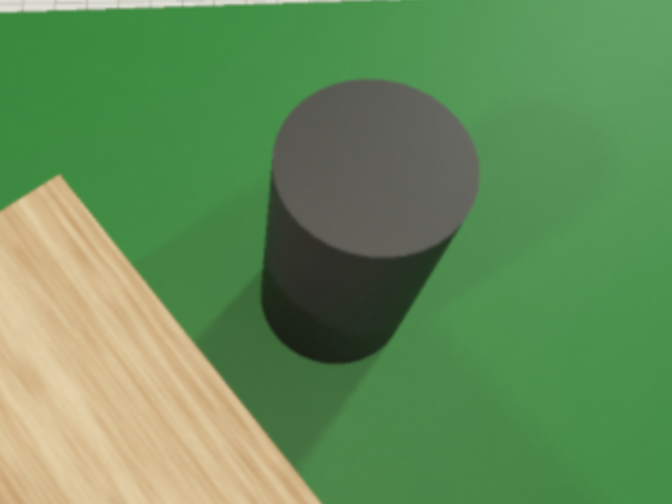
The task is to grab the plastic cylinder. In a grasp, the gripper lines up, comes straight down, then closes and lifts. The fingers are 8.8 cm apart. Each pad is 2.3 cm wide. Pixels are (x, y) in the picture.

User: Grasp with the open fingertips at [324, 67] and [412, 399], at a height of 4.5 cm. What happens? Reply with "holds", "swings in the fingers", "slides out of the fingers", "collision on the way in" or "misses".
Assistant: holds
